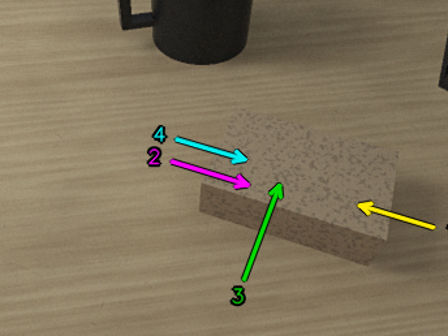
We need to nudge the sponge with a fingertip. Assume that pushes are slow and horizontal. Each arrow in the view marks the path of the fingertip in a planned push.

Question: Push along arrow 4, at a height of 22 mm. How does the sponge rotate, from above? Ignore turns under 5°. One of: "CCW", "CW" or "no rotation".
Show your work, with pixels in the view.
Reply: The push goes from (176, 139) to (244, 159).
In the view, it goes mostly right.
The center of mass is at (298, 182). Projected to the push's height, it's at (300, 175).
The push's line passes through the center of mass.
Pushing right, through the center of mass, slides it with almost no turn.
Answer: no rotation
